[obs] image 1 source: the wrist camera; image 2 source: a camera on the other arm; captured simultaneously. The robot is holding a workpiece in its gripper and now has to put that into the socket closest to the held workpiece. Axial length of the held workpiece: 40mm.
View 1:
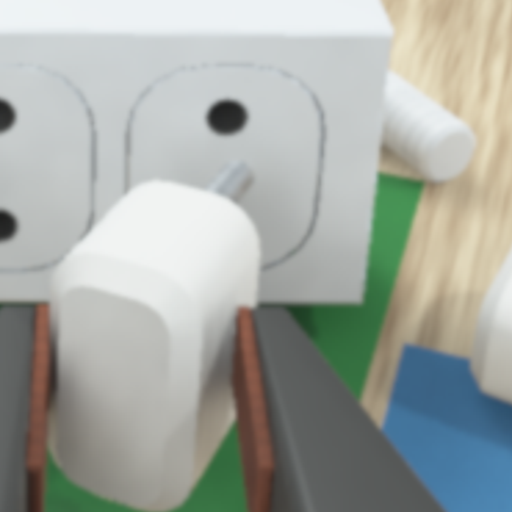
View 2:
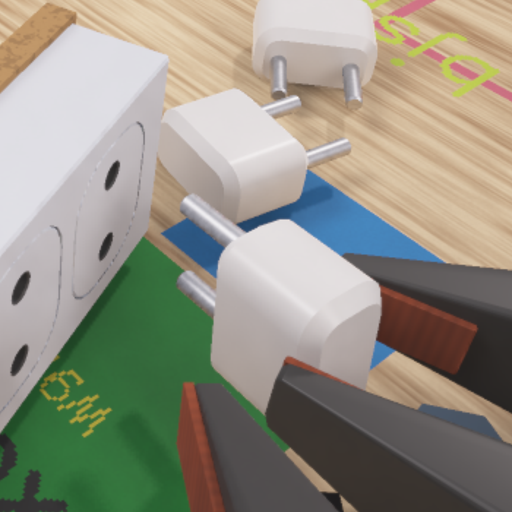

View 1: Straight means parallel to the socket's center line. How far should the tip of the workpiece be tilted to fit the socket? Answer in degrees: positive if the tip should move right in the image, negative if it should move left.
-24°

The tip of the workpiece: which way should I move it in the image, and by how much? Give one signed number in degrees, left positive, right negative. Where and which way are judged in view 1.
24°

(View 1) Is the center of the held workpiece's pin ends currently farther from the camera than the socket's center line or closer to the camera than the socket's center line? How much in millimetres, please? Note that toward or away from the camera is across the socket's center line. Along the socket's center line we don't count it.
closer, 0.2 mm

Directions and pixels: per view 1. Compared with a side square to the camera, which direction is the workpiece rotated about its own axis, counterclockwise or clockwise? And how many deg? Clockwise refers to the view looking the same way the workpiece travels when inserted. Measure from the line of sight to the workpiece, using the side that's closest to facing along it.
counterclockwise, 28°

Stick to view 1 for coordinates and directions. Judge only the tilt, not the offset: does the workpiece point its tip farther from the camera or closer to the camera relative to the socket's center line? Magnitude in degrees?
farther, 10°
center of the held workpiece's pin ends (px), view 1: [234, 235]
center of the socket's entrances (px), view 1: [223, 173]
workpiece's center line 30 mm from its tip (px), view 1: [146, 352]
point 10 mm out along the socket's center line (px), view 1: [229, 212]
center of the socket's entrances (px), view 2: [108, 211]
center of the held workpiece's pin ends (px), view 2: [185, 241]
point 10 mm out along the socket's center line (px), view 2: [155, 231]
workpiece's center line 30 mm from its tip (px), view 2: [301, 337]
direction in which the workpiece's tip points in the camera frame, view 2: [-0.55, -0.46, 0.70]
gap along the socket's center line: 16.1 mm
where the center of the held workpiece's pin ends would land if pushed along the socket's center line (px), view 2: [109, 210]
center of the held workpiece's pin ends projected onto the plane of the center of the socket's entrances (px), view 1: [224, 171]

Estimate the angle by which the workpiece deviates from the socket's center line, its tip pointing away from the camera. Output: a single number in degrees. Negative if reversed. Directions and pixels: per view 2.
22

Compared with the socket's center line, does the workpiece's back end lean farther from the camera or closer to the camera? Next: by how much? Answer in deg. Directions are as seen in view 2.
closer, 22°
